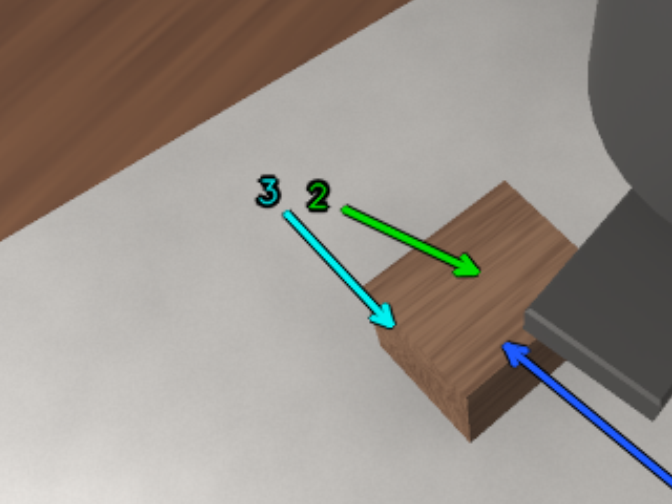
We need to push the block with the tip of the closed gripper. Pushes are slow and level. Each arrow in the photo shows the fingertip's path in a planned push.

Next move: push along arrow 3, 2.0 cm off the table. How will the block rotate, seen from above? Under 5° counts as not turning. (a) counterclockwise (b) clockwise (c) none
a
